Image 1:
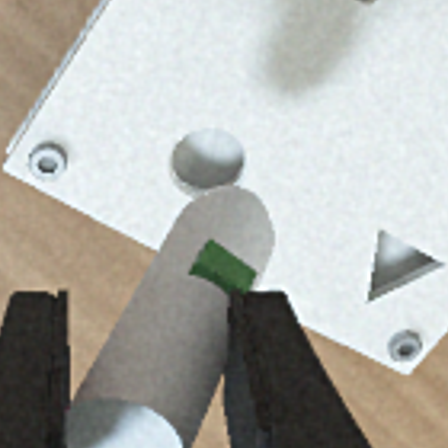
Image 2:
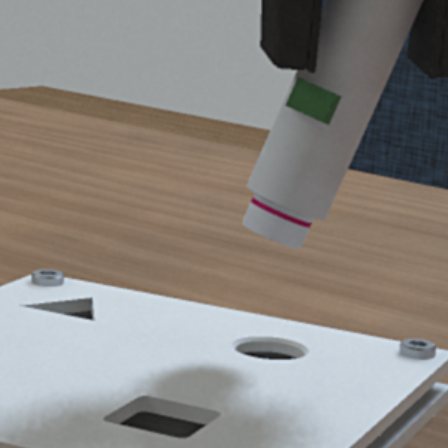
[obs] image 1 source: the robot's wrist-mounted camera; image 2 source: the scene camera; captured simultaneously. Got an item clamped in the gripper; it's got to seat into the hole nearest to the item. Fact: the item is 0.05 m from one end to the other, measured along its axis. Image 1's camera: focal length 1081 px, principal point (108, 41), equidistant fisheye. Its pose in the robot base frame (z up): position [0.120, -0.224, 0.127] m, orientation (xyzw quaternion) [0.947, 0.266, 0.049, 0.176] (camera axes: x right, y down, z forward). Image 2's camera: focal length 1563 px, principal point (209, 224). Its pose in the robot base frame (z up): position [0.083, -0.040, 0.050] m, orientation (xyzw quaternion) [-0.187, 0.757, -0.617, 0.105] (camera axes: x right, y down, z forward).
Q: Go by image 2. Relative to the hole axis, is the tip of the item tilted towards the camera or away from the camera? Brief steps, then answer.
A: If it were straight, the item would be seen about 77° from end-on
It's seen about 84° from end-on
Its back end leans 84 - 77 = 7° away from the camera, so its tip points towards the camera
Answer: Towards
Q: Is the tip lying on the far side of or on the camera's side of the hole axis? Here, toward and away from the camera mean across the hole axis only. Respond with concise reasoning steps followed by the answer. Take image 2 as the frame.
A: Image 2: tip at (270, 236), hole at (270, 347)
Image 1: tip at (233, 215), hole at (208, 163)
Let g be the gap along the axis, d the offset away from image 2's camera, and s the offset to the right in image 2
s ≈ -1.5 mm
In image 2 it looks 18.9 mm out along the axis: 0.96 g + 0.29 d = 18.9
In image 1 it looks 8.2 mm out along the axis: 0.47 g + 0.82 d - 0.32 s = 8.2
Solving: g = 20.4 mm, d = -2.3 mm
Answer: Camera's side
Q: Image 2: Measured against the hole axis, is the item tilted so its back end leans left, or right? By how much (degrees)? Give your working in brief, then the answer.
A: Tip at (270, 236)
30 mm back along its center line: (342, 73)
If it were straight, that would be at (285, 60)
The difference has a component of 58.7 px right
At about 6.0 px/mm, that's 58.7 / 6.0 = 9.8 mm
Its back end leans asin(9.8 / 30) = 19° that way, so its tip points left
Answer: 19° right
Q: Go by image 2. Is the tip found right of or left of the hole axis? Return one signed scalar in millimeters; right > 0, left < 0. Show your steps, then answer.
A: Tip at (270, 236), hole at (270, 347)
Gap along the axis ≈ 20.5 mm
Pushed straight in, it lands at (261, 351)
Its miss has a component of 8.5 px left
Scale that way ≈ 5.76 px/mm
Offset = 8.5 / 5.76 = 1.5 mm
Answer: -1.5
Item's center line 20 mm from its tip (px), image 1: (195, 294)
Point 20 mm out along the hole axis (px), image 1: (220, 226)
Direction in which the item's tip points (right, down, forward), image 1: [0.34, -0.38, 0.86]
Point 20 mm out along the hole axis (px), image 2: (279, 236)
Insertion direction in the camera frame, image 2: [-0.07, 0.97, 0.22]
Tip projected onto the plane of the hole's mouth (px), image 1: (220, 152)
